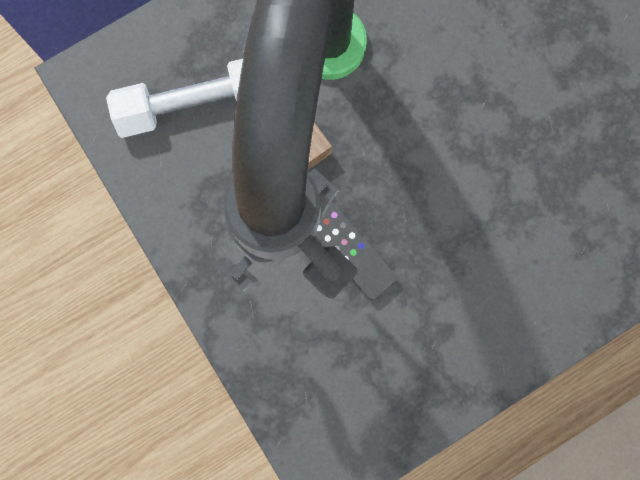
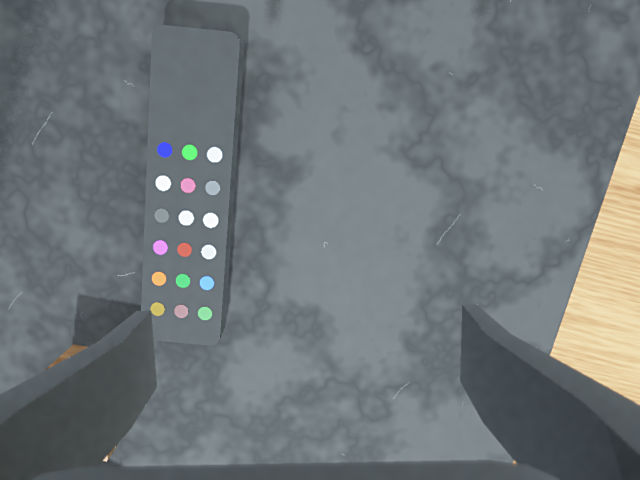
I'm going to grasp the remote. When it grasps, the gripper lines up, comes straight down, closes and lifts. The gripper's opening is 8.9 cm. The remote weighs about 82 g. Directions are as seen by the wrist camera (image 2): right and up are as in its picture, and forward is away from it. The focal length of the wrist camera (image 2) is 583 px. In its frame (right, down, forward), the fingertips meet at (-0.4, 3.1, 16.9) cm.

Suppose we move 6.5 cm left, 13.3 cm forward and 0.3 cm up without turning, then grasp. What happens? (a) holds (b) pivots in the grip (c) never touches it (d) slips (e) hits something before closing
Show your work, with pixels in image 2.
Open fingertips: (101, 296) and (273, 292)
Their height above the table: 0.8 cm
Way in: clear.
The fingers overlap it by 0.9 cm from their tips.
Width at the pads: 4.3 cm
Once gripped, the pads press on it about 5° from head-on.
Weight: about 82 g
Center of mass: (191, 191), 5.3 cm horizontally from the middle of where it's gripped
The pads can hold that.
Answer: a
